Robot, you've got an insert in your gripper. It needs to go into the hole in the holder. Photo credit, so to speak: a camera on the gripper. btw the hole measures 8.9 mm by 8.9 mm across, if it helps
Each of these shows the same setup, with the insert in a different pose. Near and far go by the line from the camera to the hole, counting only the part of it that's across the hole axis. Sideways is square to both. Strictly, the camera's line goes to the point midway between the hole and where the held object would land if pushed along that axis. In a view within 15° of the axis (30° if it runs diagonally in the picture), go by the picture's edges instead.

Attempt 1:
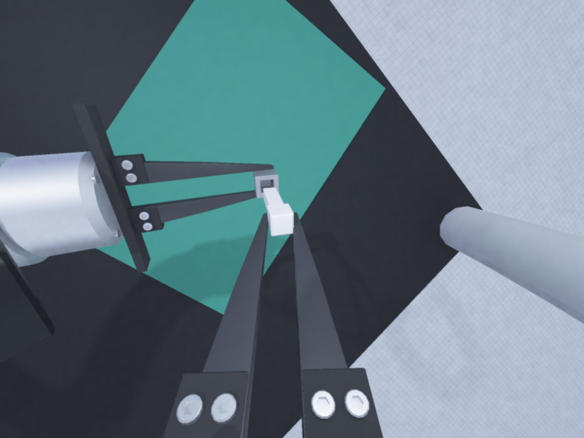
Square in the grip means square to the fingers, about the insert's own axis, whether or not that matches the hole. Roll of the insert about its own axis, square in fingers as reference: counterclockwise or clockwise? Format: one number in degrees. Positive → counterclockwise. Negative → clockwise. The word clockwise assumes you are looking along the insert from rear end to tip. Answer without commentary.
0
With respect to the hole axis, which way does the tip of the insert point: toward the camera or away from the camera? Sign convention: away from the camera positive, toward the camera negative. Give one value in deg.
0
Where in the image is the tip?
(269, 193)

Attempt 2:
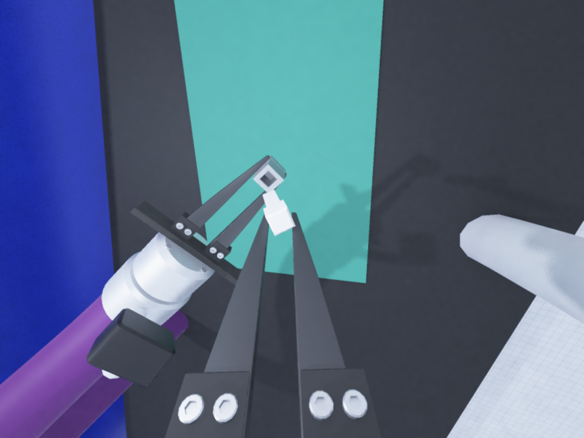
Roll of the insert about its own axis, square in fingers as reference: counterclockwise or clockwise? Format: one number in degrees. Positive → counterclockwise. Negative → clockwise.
22
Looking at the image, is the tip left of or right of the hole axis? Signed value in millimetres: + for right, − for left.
4.6
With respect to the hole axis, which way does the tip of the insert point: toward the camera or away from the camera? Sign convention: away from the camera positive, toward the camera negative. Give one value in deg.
13
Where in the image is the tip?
(270, 197)

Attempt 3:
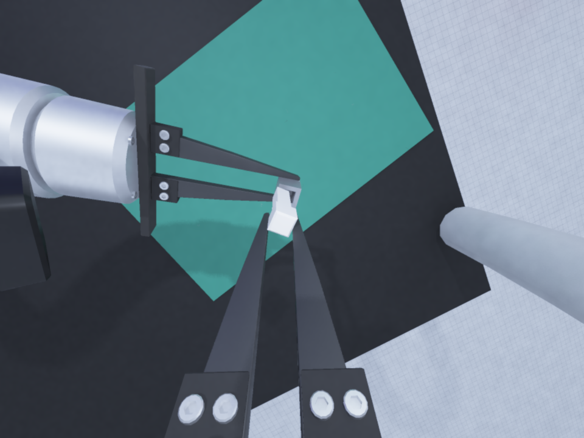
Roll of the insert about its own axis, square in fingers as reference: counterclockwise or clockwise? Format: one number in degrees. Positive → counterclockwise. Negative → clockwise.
-24
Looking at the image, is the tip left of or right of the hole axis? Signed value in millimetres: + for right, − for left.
-4.7
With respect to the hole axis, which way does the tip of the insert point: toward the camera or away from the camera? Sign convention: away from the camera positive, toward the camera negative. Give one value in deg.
4
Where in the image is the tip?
(280, 194)

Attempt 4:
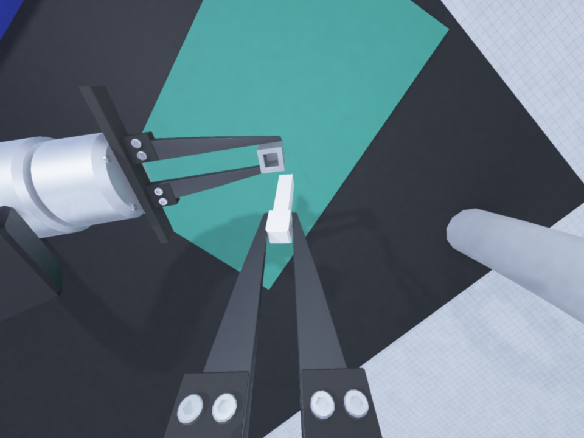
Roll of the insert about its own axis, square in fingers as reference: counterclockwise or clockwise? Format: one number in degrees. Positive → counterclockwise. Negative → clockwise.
8
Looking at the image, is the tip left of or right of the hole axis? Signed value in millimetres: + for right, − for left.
11.5
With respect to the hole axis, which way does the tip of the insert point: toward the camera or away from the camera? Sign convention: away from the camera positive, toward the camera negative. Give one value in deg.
-16
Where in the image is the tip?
(286, 179)

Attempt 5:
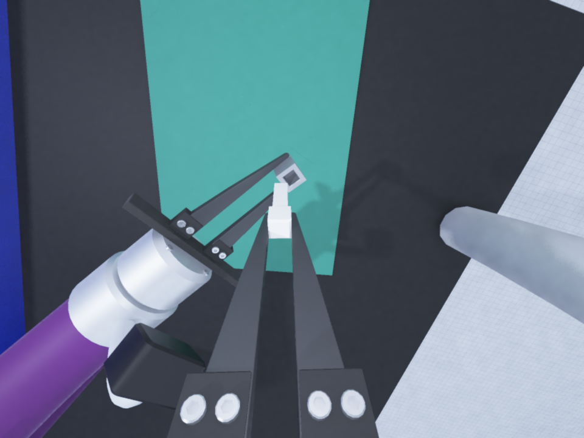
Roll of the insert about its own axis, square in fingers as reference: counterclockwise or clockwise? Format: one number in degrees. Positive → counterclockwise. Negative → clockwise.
0
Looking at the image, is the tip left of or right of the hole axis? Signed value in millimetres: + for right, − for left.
-9.3
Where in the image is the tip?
(281, 188)

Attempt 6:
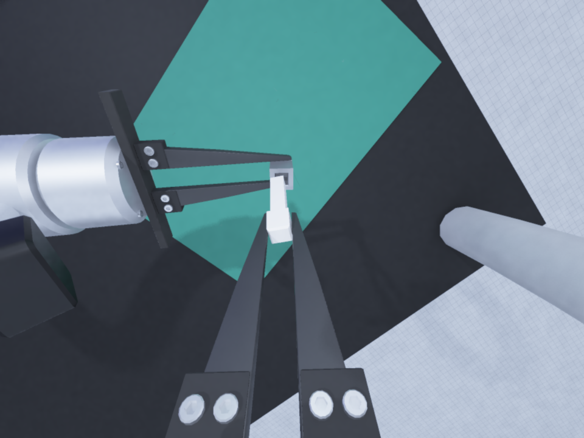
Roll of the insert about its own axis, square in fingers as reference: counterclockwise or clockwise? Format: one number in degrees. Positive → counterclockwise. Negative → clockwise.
10
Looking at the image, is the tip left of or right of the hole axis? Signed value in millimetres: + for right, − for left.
-2.4
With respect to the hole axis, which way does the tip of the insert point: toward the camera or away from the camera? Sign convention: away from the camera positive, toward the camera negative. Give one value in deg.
-11
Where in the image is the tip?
(278, 181)

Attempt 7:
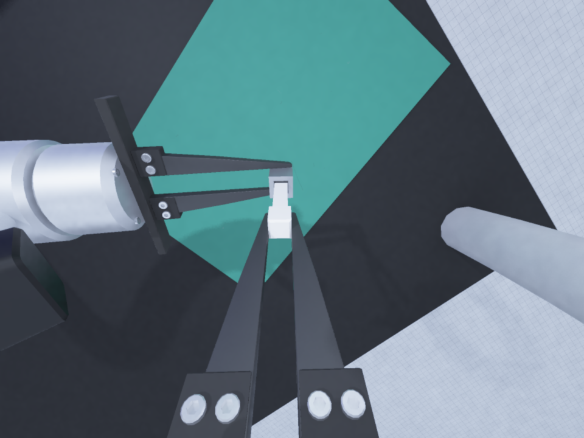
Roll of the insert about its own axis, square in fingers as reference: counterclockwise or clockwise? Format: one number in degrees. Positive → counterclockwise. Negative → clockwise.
0
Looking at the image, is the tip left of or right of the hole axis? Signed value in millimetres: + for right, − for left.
0.0
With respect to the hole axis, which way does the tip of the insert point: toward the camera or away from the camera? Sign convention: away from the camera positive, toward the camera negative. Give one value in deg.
0
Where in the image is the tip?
(281, 188)

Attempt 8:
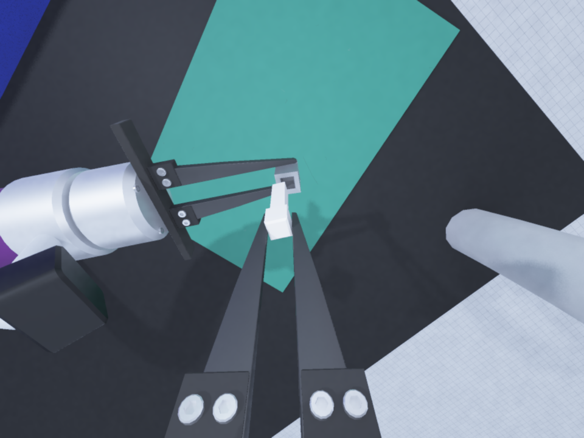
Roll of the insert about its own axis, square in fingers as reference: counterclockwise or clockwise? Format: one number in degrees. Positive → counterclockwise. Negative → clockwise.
14
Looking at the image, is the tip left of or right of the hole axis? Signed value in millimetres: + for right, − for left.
-4.8
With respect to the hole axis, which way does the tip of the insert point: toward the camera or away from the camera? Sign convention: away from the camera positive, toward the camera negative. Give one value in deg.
0
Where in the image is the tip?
(280, 188)
